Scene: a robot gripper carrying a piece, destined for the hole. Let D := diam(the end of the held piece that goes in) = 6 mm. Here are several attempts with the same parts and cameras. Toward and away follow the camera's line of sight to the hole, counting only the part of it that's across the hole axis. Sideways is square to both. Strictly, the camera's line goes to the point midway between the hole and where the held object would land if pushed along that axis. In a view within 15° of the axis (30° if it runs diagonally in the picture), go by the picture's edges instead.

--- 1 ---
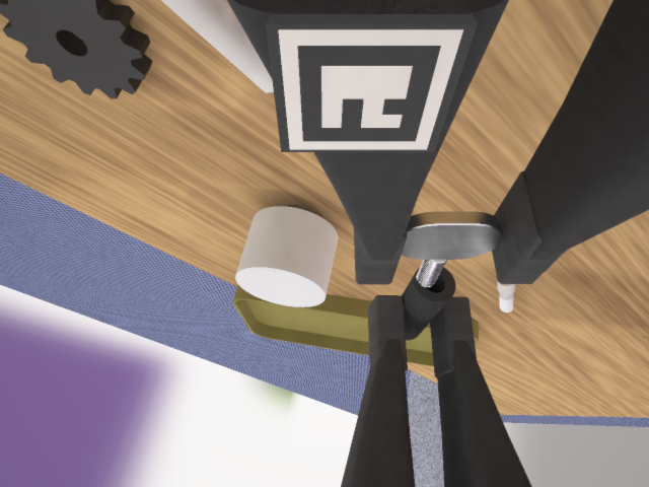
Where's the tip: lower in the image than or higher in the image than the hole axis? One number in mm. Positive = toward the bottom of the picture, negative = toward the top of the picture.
0
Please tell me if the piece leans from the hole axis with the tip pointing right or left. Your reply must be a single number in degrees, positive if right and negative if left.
4
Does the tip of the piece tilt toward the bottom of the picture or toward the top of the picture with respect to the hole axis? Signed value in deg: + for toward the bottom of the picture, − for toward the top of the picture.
0
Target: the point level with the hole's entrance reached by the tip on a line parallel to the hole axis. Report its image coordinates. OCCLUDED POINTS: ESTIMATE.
[423, 282]
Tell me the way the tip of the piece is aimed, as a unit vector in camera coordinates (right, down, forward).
[0.00, 0.47, 0.88]

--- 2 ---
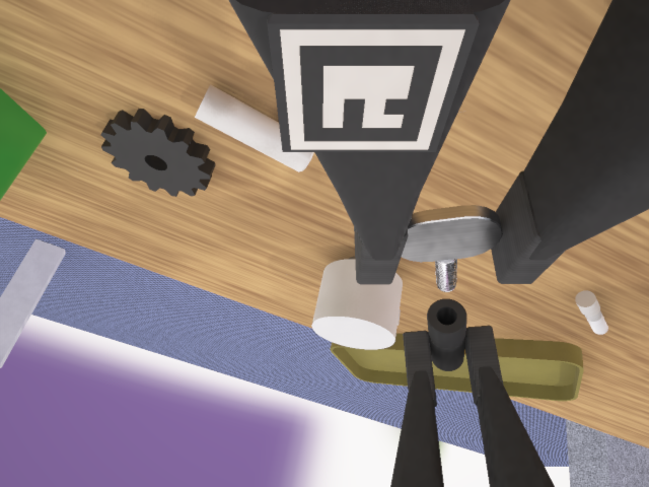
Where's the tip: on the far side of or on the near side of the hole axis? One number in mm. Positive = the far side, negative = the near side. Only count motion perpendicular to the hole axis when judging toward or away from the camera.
0
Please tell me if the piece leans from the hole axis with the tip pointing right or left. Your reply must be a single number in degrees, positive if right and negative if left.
0
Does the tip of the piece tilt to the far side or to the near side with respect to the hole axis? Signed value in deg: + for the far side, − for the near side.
0
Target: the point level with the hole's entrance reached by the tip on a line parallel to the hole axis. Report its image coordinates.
[446, 315]
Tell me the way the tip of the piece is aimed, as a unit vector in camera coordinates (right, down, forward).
[0.22, 0.53, 0.82]

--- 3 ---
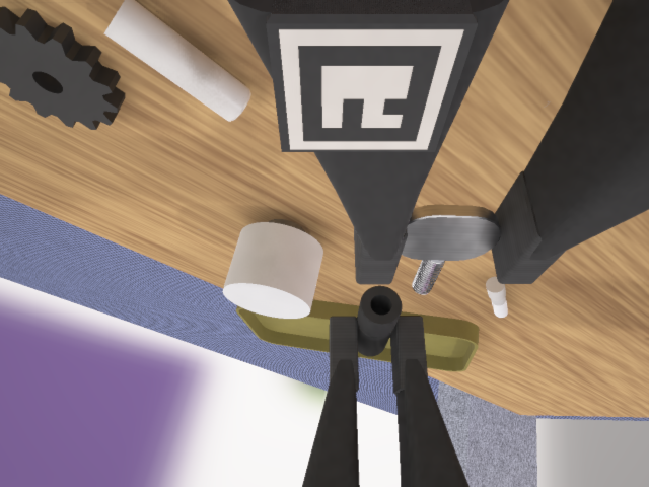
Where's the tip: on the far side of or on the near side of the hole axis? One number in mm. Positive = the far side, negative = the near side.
7
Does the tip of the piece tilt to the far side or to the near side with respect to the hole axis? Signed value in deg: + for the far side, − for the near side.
-9
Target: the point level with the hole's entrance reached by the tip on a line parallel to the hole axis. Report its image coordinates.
[415, 298]
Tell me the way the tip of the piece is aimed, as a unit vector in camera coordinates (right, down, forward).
[-0.06, 0.58, 0.81]
